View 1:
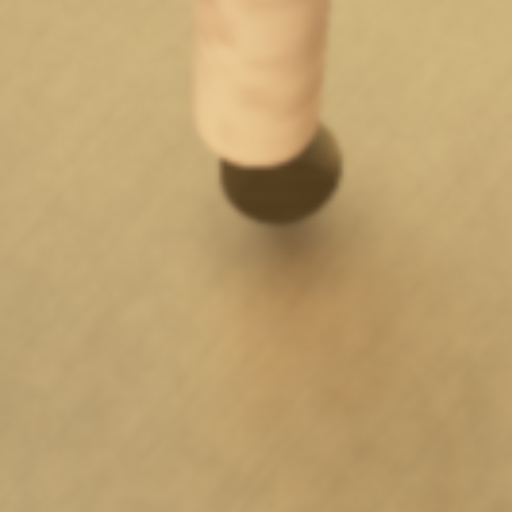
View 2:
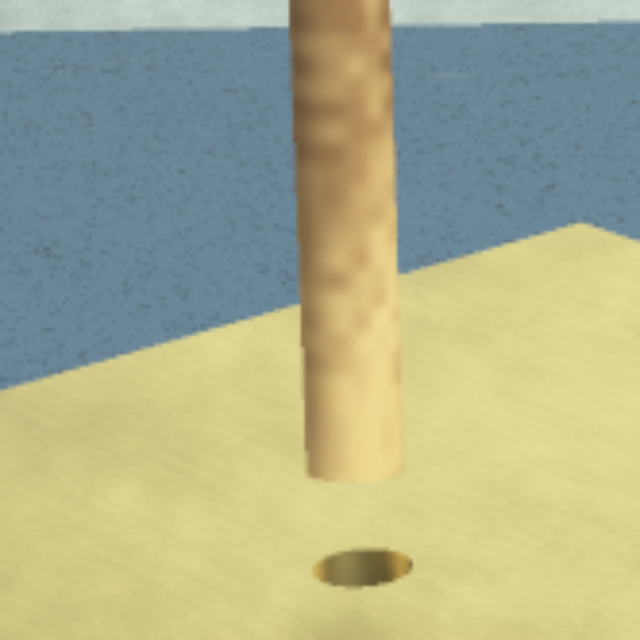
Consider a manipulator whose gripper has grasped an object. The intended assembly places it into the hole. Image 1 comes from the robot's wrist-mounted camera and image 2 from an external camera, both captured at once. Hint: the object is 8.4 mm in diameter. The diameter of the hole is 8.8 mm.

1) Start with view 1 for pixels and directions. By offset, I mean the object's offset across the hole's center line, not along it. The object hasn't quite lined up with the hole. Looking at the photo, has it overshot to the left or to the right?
It has overshot to the left.

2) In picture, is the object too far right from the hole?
No

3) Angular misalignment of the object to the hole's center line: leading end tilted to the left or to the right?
left

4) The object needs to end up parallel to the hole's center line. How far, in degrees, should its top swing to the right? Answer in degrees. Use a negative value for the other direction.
-8
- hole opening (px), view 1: [280, 167]
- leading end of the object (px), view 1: [257, 108]
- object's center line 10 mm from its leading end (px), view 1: [261, 33]
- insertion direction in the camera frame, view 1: [0.15, 0.26, 0.95]
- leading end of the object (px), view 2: [355, 471]
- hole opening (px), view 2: [362, 567]
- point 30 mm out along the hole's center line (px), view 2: [337, 233]
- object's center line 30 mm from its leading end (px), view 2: [343, 117]
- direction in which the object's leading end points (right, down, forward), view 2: [0.04, 0.94, 0.33]
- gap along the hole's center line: 9.1 mm
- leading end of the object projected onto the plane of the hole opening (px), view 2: [362, 570]
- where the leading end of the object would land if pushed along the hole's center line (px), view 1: [272, 170]

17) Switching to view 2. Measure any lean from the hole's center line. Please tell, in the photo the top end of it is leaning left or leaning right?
right

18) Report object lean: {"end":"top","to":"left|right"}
{"end":"top","to":"right"}
